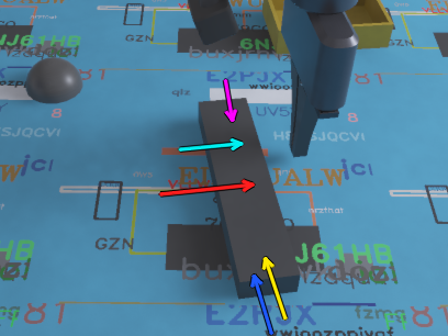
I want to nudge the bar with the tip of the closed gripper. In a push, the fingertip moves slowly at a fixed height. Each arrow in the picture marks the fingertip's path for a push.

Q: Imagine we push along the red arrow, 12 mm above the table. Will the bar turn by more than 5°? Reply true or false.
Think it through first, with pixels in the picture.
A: The push goes from [161, 194] to [252, 184].
In the picture, it goes mostly right.
The center of mass is at [242, 186].
The push's line passes through the center of mass.
Pushing right, through the center of mass, slides it with almost no turn.
Answer: false
